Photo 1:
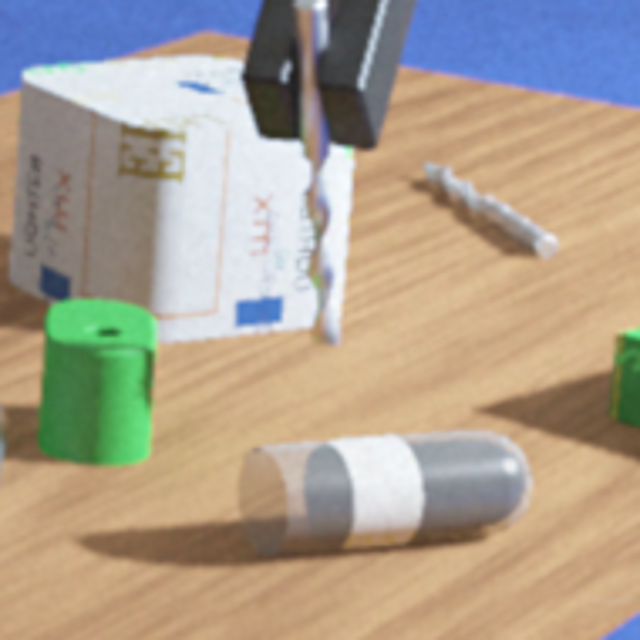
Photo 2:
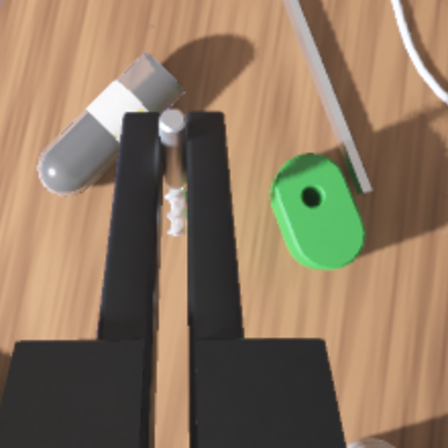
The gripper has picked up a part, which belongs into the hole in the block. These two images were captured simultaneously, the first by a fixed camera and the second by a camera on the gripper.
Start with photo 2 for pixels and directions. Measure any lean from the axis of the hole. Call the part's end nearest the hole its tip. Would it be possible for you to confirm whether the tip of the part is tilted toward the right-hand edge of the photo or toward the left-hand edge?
It is tilted toward the left-hand edge.

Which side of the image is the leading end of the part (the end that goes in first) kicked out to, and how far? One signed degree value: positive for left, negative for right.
2.0°

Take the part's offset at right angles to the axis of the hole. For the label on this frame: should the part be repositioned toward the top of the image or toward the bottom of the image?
Top

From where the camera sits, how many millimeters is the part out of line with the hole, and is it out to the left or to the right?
37.1 mm, to the left

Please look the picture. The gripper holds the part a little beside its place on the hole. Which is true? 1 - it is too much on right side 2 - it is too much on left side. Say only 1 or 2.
2

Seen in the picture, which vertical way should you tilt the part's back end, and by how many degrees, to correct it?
Down, 15.8°
